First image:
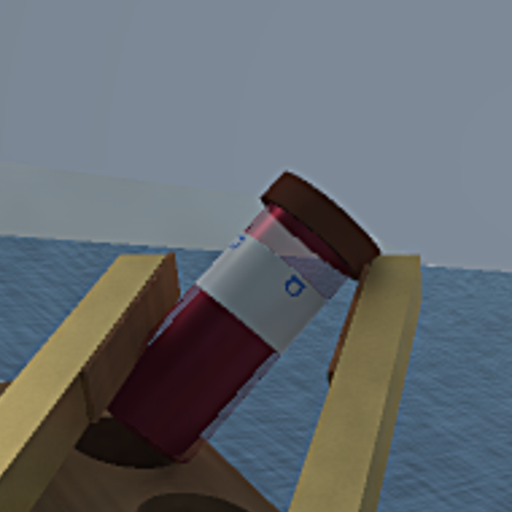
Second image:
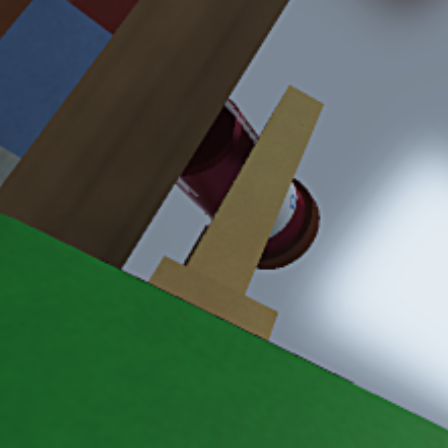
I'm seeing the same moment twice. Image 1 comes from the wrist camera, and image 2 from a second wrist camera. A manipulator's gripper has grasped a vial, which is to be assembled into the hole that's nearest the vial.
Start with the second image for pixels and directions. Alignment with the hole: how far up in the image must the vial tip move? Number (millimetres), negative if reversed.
+5.0
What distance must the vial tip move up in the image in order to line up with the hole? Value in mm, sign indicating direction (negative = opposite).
+5.0
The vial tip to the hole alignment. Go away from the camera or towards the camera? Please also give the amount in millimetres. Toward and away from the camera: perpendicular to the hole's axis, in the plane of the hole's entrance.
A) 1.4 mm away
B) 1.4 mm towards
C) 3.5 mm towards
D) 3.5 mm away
D
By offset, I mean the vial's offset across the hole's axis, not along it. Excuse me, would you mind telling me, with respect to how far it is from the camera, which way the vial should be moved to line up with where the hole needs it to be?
Farther from the camera
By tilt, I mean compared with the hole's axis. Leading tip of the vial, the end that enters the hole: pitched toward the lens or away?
Toward the lens
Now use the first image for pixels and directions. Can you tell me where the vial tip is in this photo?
(138, 431)
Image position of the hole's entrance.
(125, 441)
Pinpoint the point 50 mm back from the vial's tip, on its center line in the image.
(328, 218)
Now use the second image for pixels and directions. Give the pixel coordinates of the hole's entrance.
(186, 95)
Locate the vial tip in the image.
(193, 130)
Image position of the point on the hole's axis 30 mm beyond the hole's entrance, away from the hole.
(286, 170)
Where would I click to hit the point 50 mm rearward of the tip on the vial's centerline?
(274, 224)
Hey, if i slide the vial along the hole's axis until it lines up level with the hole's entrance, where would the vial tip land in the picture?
(175, 117)
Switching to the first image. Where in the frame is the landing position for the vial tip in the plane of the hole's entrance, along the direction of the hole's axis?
(130, 456)
